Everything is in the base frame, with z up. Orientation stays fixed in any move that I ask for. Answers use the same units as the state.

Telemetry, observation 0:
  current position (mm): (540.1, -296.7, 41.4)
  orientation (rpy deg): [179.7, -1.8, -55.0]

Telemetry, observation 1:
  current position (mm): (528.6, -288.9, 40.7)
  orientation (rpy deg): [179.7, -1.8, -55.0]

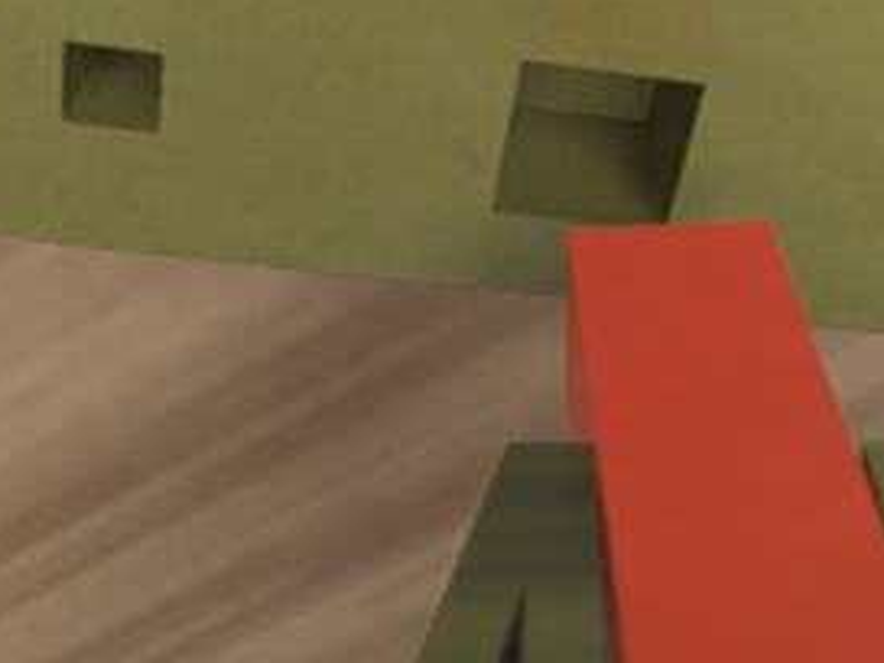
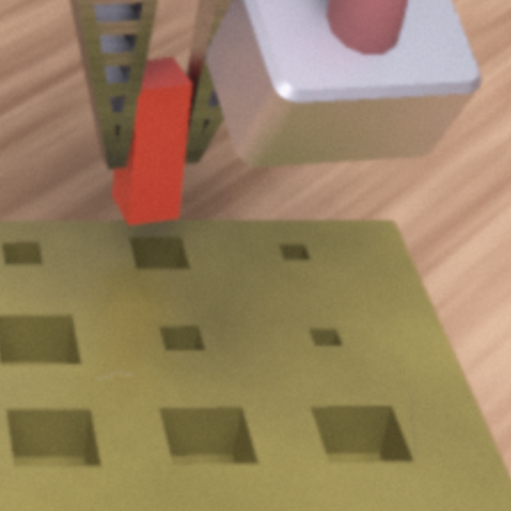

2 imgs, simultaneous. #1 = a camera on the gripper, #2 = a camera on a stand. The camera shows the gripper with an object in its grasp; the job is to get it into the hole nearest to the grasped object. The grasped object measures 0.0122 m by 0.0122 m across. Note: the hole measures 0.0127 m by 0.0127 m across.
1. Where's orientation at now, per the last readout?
[179.7, -1.8, -55.0]

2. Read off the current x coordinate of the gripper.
528.6 mm
